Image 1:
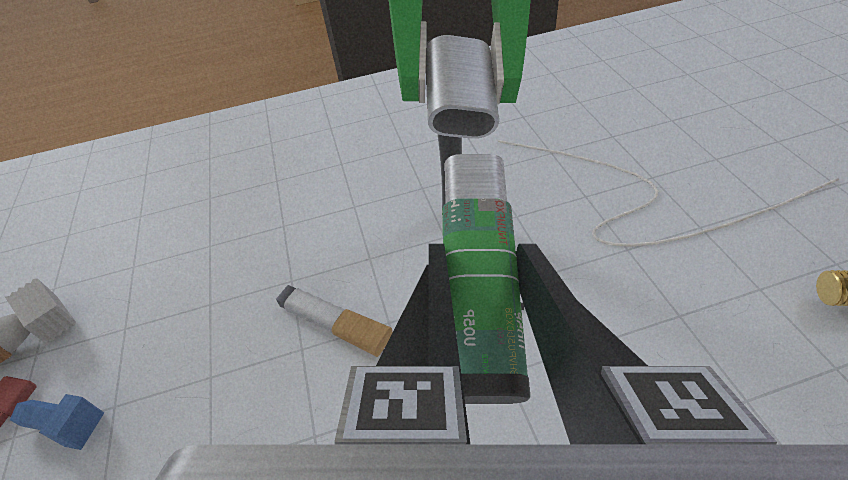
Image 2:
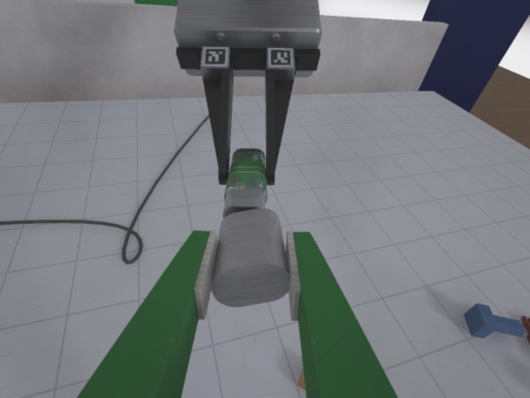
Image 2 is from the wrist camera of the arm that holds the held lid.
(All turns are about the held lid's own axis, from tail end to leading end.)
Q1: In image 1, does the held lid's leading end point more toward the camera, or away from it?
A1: Toward
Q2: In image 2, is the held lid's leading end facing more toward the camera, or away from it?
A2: Away
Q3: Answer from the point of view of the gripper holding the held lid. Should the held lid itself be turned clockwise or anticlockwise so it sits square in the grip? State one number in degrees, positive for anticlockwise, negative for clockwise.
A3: -11.2
